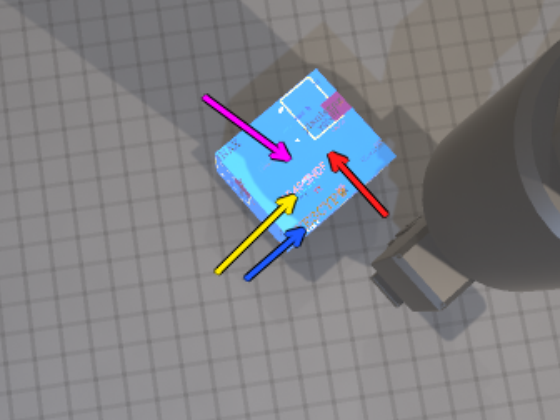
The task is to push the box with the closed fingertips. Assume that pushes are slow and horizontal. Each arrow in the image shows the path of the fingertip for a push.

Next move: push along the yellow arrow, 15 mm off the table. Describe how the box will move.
It slides, and turns counterclockwise by about 5° (seen from above).
